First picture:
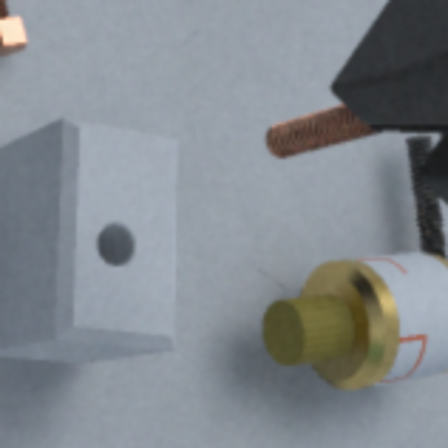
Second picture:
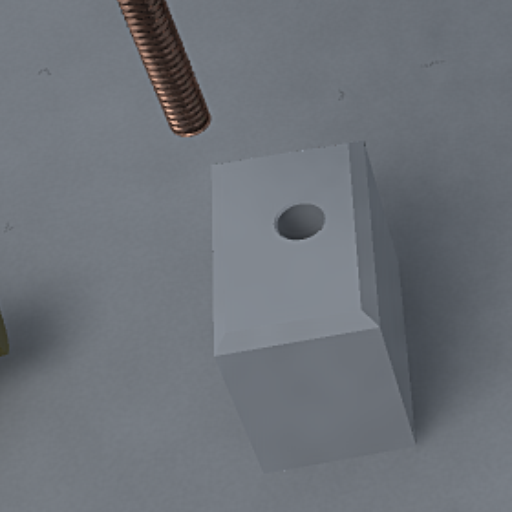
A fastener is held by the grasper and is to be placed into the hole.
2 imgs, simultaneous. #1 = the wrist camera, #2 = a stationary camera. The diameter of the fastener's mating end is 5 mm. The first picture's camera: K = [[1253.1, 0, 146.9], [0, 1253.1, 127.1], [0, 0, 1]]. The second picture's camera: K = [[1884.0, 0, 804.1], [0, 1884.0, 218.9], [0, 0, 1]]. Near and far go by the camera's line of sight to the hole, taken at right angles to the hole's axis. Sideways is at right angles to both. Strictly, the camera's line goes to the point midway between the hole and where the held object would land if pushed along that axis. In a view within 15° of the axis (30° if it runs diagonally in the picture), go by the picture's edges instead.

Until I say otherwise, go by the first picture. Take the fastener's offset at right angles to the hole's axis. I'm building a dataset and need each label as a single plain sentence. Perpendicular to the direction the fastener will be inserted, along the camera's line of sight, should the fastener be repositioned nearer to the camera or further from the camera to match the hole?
It should be repositioned nearer to the camera.
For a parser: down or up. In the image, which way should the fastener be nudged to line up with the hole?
down
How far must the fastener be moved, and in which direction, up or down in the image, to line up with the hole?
7.2 mm down
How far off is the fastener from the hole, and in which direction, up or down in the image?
7.2 mm up
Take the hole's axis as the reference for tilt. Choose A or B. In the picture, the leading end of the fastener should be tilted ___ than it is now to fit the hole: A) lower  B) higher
A
